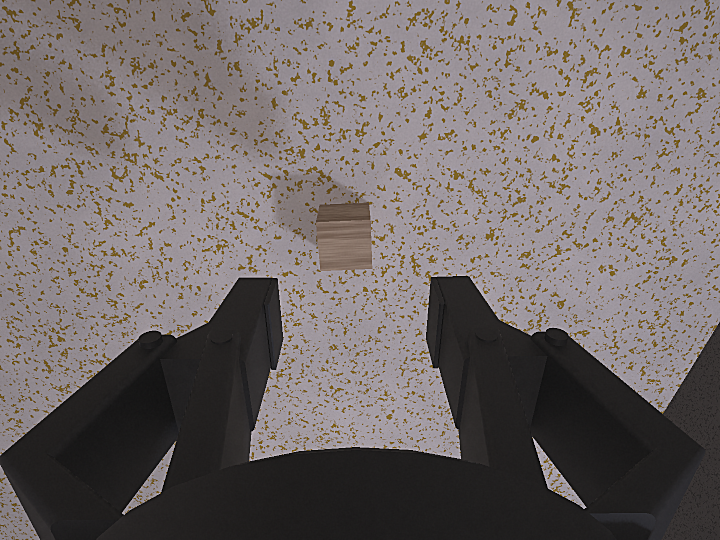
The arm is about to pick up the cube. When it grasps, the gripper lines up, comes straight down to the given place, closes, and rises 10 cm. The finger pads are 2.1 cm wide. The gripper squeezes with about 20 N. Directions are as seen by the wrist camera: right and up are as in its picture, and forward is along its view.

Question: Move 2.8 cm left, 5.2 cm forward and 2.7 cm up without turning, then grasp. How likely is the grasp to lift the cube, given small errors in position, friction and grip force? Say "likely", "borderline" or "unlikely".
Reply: unlikely

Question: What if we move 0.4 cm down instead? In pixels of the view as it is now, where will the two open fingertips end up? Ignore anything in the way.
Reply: (280, 323) and (427, 322)

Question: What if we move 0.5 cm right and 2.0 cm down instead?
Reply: (298, 377) and (445, 375)
